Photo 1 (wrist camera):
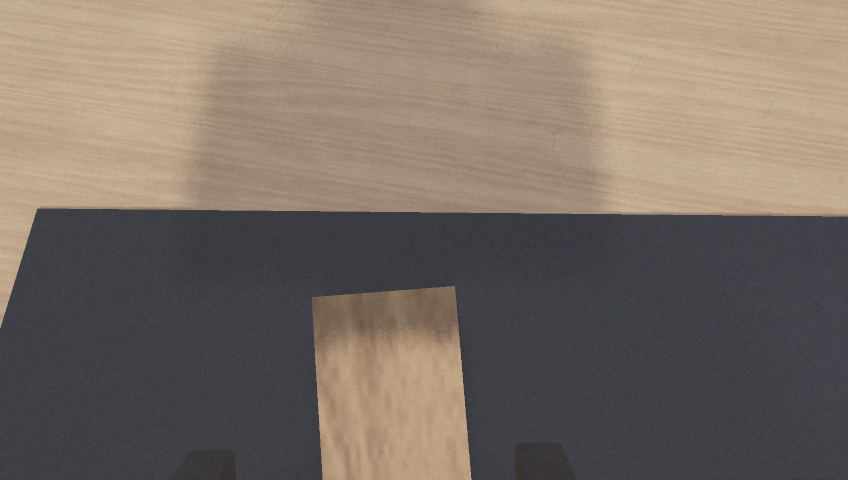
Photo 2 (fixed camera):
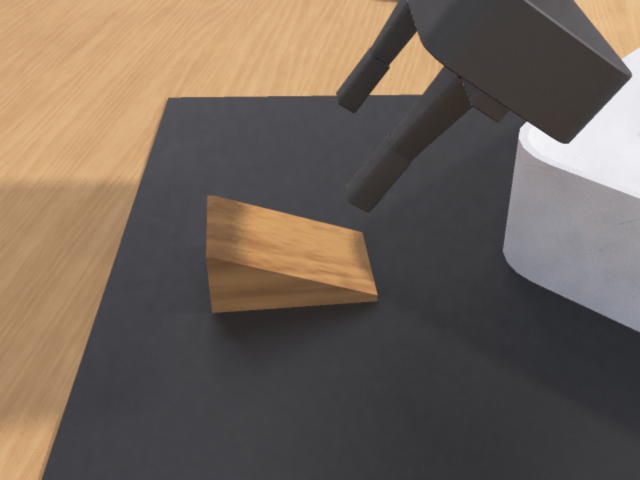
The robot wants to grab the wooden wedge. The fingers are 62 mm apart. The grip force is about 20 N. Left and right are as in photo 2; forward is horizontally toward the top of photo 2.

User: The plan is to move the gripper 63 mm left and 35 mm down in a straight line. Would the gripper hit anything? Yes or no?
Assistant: No
